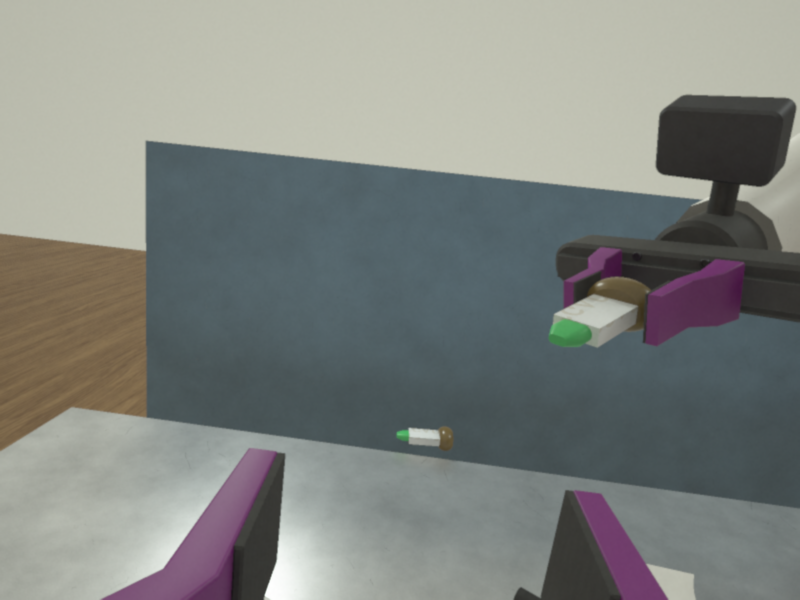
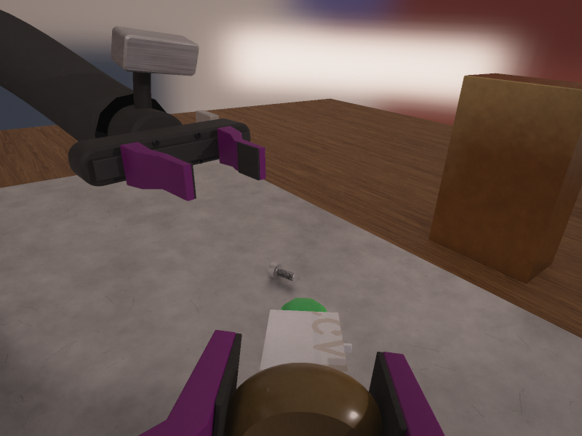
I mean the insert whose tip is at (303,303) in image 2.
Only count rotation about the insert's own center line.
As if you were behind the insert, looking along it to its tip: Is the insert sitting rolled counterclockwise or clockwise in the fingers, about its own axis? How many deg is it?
Counterclockwise, 5.3 deg
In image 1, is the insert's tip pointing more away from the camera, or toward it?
Toward
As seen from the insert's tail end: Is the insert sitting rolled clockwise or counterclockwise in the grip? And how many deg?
Counterclockwise, 5.3 deg
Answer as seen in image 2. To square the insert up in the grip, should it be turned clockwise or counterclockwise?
Clockwise
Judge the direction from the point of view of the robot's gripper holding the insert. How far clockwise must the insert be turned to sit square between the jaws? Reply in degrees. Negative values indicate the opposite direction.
5.3
